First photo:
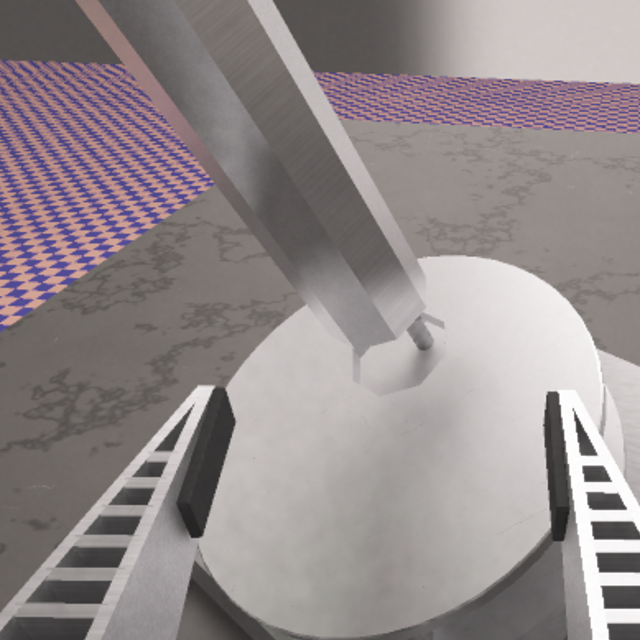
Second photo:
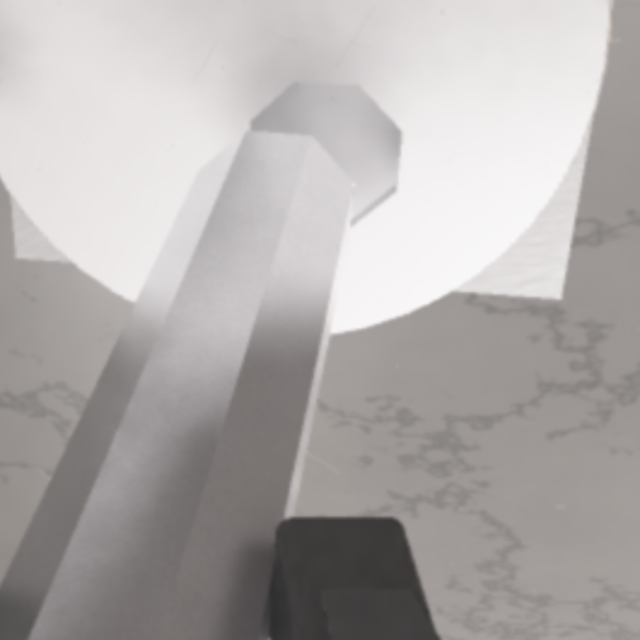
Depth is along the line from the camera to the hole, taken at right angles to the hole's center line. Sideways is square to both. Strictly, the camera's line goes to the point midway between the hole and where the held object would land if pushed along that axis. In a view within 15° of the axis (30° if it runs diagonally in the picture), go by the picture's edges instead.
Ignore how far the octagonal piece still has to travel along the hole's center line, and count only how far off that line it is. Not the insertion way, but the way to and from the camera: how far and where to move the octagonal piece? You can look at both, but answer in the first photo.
4 mm farther from the camera
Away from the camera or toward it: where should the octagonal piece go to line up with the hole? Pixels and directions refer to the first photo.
Away from it
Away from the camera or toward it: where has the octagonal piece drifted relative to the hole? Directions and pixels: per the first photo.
Toward it
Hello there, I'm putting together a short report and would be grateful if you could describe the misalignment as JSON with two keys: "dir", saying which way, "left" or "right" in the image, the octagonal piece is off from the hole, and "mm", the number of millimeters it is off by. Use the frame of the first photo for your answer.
{"dir": "right", "mm": 2}
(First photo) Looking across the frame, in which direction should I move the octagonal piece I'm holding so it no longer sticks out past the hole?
To the left.
